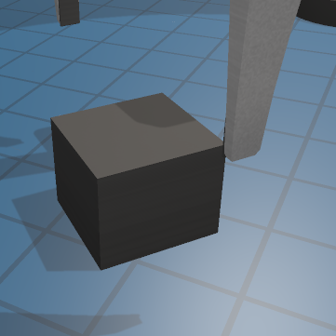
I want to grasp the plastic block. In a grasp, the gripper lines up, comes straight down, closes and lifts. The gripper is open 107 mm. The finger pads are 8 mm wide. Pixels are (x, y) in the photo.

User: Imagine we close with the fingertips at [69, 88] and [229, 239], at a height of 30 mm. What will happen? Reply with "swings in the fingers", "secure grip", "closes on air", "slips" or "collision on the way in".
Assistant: secure grip
